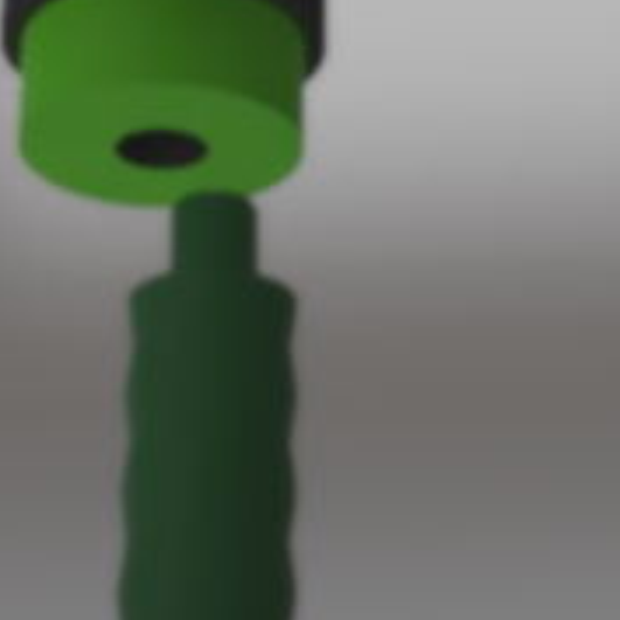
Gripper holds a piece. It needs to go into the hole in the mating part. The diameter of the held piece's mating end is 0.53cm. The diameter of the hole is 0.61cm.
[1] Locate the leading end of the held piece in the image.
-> (214, 209)
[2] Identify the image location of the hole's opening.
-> (161, 149)
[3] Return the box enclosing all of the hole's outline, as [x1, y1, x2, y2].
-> [113, 128, 209, 170]
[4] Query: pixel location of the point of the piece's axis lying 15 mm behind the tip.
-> (210, 442)
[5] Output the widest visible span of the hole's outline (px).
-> 96
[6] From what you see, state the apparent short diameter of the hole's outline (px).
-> 42
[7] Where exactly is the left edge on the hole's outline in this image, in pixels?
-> (113, 148)
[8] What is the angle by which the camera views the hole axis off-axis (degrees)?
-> 64
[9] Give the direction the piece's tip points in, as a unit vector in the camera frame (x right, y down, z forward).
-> [-0.02, -0.86, 0.51]
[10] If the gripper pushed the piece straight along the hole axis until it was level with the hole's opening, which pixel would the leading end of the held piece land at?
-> (216, 112)
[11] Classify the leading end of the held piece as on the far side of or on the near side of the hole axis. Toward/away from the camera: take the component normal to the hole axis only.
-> Near side
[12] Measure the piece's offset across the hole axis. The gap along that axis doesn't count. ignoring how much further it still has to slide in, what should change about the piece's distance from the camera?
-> make it farther
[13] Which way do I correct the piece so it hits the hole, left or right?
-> left
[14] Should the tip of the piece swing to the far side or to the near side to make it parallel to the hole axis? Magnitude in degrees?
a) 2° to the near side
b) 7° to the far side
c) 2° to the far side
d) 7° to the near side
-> a
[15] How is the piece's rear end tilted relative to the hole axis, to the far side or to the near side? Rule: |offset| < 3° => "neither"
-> neither
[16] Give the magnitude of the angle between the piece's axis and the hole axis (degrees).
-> 2
